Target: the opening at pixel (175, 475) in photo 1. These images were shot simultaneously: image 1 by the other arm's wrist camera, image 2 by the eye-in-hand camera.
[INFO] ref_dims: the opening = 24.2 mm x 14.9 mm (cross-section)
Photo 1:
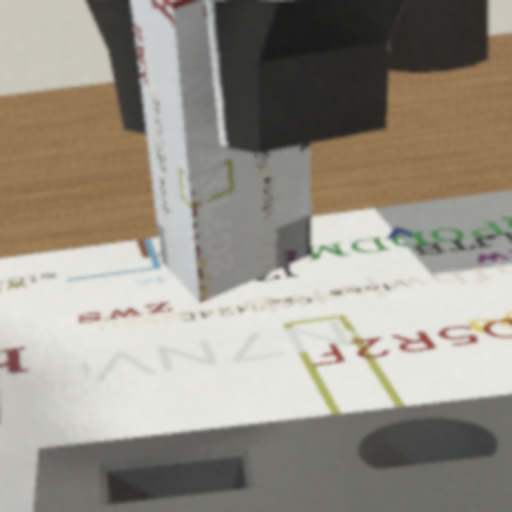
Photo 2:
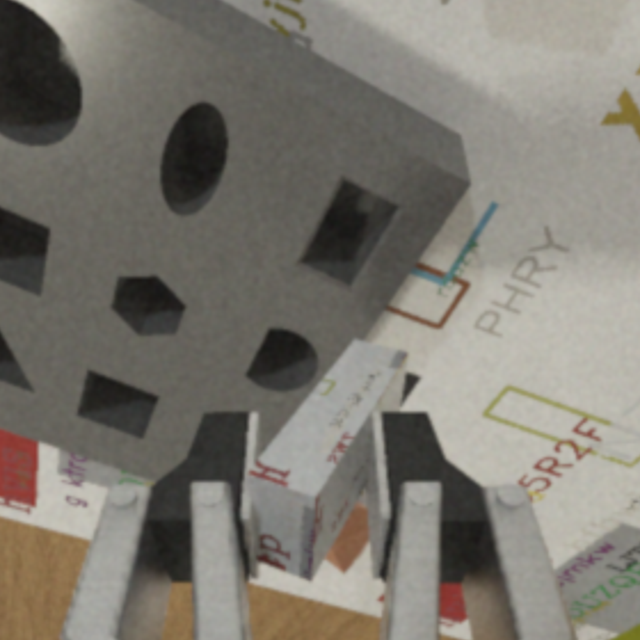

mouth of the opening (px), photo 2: (347, 238)
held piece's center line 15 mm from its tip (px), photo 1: (231, 182)
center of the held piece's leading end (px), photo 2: (376, 386)
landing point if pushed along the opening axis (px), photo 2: (377, 311)
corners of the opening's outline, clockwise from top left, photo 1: (105, 465), (241, 450), (247, 485), (106, 502)
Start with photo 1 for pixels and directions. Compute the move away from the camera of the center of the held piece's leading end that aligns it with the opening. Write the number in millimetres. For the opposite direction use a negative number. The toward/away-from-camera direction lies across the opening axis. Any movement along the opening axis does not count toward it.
-17.6
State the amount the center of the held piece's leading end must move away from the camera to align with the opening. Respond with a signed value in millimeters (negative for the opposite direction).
-17.6
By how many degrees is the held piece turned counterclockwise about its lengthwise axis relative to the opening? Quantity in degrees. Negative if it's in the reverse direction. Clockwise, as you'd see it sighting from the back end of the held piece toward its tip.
26
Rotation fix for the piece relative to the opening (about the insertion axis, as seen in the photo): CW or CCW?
CW
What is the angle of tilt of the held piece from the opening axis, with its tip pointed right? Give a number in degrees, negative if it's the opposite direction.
-1
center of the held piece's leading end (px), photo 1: (236, 259)
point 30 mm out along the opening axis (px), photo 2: (341, 308)
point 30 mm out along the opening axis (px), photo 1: (152, 305)
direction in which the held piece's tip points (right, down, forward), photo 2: [0.42, -0.58, 0.70]
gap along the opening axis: 30.6 mm
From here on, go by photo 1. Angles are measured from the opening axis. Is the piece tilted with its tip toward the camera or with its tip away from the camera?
It's tilted 21° with its tip away from the camera.
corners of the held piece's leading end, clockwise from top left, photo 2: (355, 339), (408, 351), (396, 430), (348, 416)
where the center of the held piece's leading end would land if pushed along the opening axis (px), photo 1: (253, 426)
